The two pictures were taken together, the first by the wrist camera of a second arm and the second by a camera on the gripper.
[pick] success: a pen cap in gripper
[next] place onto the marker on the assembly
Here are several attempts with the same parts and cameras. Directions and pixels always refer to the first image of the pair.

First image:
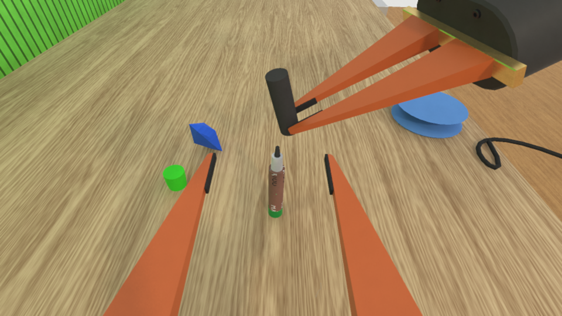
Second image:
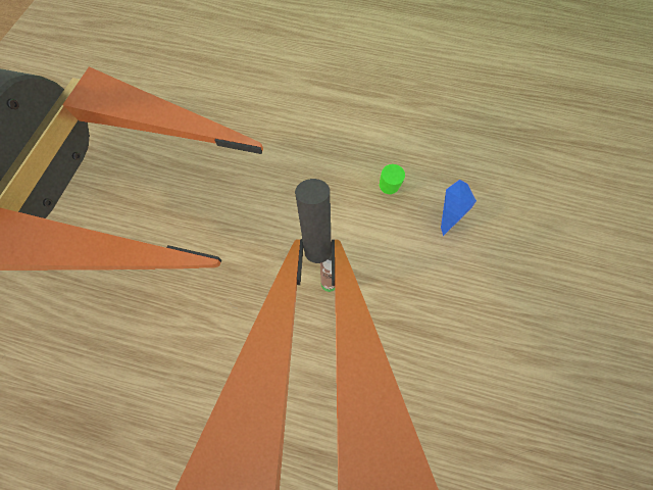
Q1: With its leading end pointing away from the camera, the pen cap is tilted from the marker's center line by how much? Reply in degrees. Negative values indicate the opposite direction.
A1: +6.0
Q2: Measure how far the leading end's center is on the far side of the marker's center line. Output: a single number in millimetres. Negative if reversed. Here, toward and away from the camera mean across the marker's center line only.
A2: -5.1
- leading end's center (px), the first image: x=290, y=129
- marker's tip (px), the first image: x=277, y=147

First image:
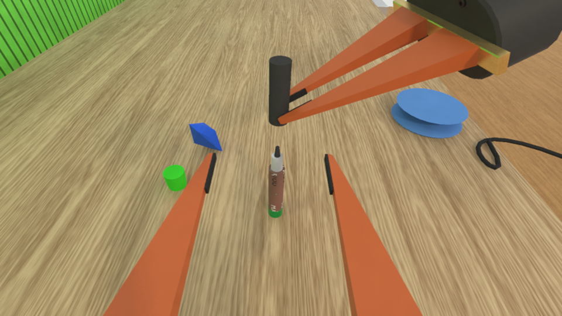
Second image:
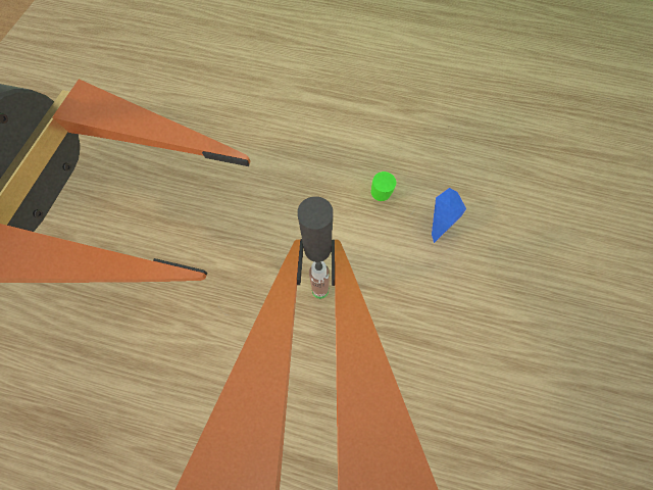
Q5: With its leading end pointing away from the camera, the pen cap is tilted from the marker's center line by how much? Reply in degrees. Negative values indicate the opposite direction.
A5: 0.0
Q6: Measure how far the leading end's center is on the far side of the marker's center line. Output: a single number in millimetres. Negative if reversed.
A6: 0.0
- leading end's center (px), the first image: x=278, y=120
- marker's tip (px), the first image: x=277, y=147

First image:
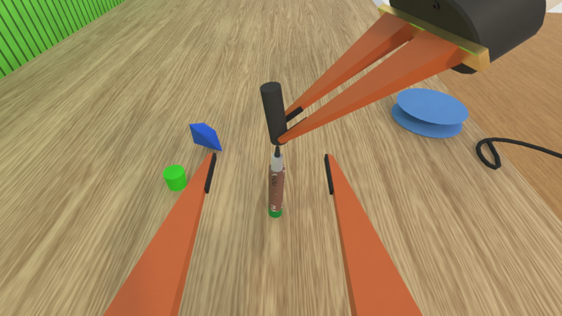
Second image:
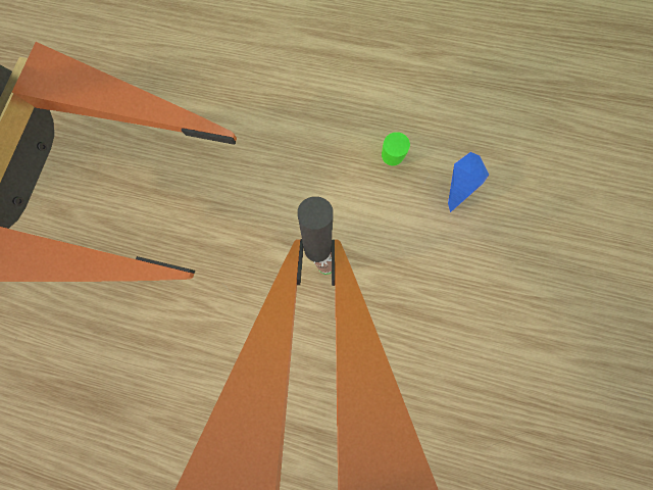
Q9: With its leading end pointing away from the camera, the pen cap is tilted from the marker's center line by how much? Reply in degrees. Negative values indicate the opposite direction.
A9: -0.6
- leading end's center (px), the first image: x=279, y=140
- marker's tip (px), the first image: x=277, y=147

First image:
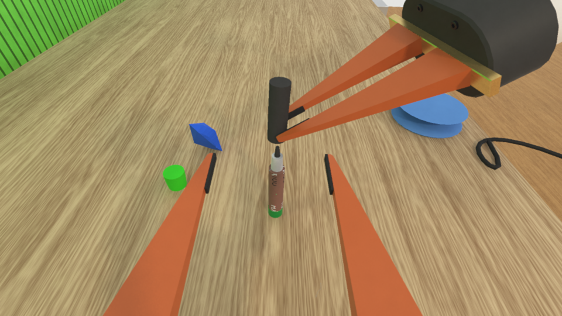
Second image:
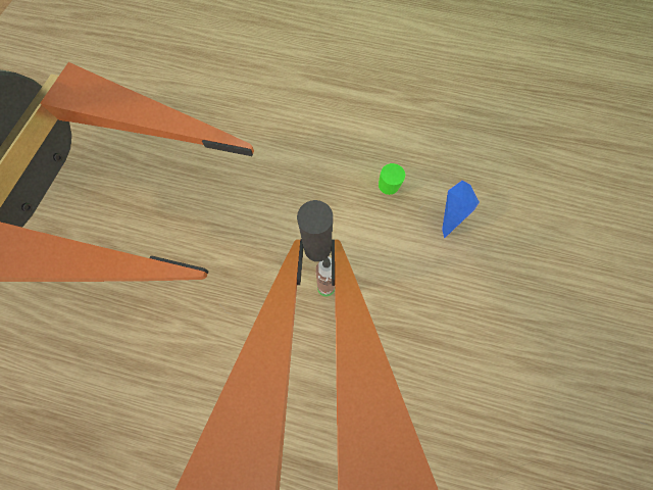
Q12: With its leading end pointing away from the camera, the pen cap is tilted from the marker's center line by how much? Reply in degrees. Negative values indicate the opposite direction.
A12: -0.4
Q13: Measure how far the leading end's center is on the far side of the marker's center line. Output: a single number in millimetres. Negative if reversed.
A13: -5.2
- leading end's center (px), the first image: x=276, y=138
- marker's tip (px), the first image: x=277, y=147

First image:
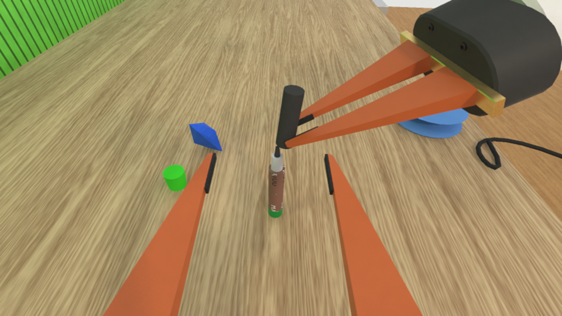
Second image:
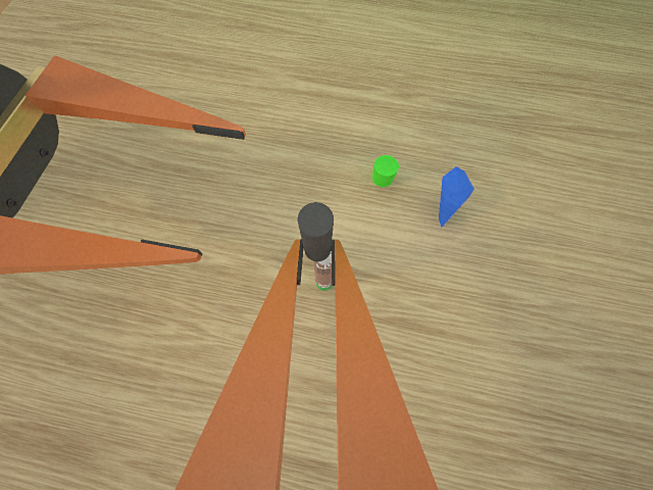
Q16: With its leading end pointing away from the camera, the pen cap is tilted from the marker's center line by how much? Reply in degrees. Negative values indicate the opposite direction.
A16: -1.6
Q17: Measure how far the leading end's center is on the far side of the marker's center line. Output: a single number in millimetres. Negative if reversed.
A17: -2.3
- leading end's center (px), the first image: x=284, y=143
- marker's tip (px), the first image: x=277, y=147

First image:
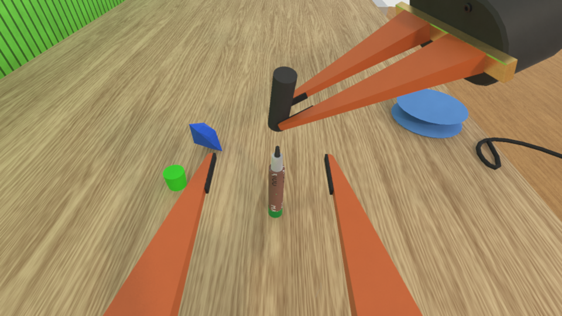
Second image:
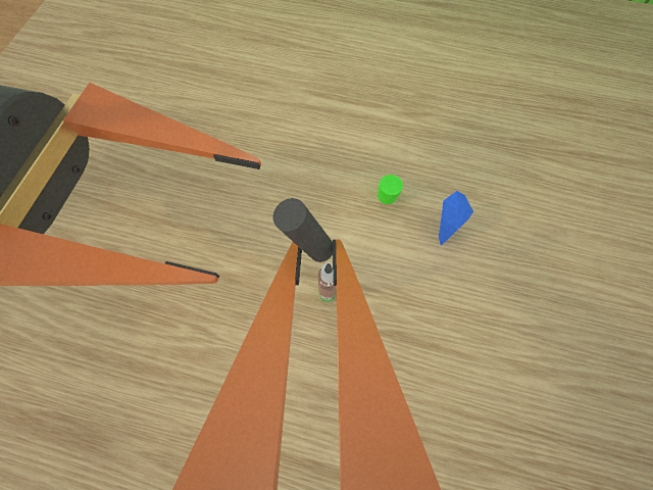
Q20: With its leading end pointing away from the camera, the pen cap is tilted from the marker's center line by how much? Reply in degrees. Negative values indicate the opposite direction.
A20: +15.1
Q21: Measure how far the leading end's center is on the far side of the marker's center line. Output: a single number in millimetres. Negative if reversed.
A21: -4.3
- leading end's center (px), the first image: x=277, y=124
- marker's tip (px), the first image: x=277, y=147
